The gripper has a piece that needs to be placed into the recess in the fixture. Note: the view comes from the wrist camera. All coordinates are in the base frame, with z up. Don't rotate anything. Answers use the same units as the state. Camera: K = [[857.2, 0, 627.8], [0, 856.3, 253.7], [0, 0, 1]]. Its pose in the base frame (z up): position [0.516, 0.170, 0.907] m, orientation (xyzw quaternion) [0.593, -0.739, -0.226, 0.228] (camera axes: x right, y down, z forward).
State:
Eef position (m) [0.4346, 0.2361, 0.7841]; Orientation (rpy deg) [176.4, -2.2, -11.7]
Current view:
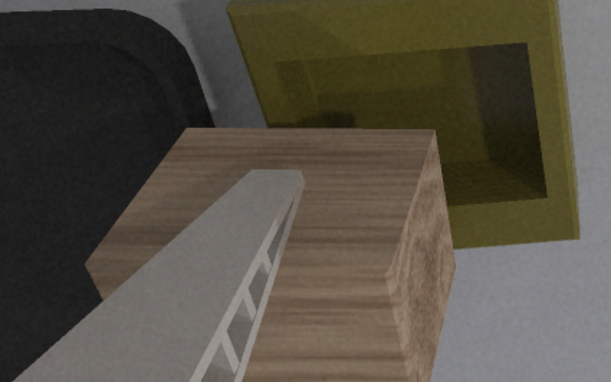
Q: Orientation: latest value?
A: [176.4, -2.2, -11.7]
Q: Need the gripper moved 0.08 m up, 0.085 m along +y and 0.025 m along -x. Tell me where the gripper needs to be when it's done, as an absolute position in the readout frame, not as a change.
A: [0.4096, 0.3211, 0.8641]
